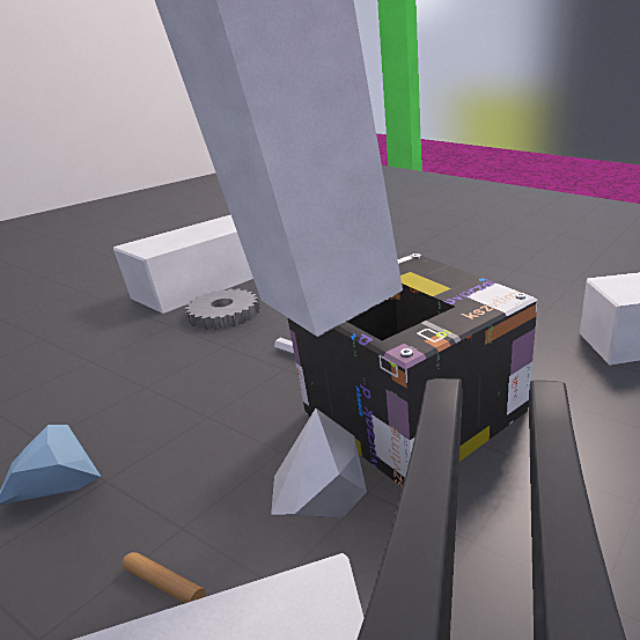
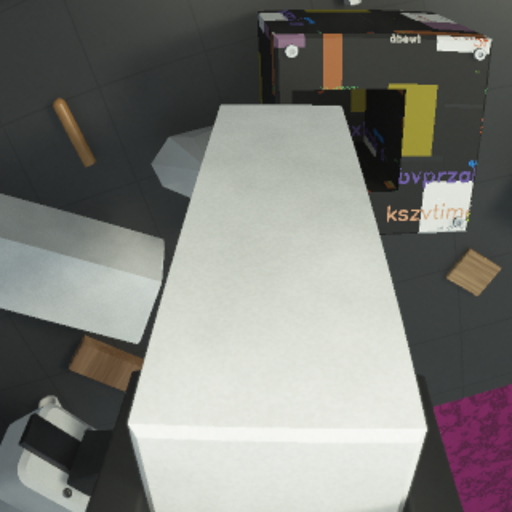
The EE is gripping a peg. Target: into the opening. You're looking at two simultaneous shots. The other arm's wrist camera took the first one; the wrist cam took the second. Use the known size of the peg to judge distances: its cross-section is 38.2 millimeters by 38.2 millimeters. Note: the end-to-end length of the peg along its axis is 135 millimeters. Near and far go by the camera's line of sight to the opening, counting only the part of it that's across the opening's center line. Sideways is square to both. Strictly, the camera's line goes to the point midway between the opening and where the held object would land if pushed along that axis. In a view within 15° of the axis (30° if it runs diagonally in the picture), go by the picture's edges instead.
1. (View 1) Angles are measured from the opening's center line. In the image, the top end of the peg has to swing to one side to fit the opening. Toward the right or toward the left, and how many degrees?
Toward the right, 5.9°
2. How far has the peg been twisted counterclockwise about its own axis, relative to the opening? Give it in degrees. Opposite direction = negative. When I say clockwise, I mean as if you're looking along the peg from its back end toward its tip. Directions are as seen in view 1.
-1.4
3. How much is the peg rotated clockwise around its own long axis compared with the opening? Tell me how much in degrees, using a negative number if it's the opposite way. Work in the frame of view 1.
1.4
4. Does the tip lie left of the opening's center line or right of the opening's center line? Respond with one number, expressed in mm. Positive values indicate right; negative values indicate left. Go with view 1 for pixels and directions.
-21.6
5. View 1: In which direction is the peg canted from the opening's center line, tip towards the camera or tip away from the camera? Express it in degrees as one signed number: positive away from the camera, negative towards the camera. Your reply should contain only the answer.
4.2
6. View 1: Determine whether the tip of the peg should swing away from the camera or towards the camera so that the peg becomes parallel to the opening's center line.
towards
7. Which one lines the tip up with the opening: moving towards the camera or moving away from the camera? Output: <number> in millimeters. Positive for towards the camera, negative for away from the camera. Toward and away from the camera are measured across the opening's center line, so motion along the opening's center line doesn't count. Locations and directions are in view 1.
-14.4
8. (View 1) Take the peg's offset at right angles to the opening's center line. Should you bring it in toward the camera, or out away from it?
Out away from it
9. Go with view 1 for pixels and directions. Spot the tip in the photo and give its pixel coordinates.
[332, 298]
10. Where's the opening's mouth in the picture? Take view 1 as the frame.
[388, 307]
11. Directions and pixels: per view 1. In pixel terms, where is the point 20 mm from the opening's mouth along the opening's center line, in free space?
[385, 262]
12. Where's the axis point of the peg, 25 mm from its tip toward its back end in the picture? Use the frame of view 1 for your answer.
[316, 237]
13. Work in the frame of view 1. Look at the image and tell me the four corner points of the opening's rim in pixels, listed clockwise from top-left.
[320, 307], [394, 279], [456, 306], [381, 340]
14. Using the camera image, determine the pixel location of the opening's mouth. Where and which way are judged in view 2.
[348, 143]
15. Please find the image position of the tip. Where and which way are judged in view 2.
[280, 158]
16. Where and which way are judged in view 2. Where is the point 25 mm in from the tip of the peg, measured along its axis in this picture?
[280, 189]
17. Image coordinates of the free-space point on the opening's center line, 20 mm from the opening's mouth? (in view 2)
[362, 164]
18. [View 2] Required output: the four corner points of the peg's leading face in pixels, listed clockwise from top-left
[224, 107], [337, 108], [332, 206], [228, 205]
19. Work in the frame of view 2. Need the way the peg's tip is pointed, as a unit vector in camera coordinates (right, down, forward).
[0.04, -0.63, 0.77]
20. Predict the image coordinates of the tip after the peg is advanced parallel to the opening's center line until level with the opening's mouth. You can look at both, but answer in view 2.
[276, 144]
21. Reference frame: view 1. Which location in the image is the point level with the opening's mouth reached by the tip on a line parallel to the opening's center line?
[336, 327]
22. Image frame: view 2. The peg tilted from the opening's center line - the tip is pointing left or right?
right
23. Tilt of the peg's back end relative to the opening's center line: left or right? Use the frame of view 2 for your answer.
left
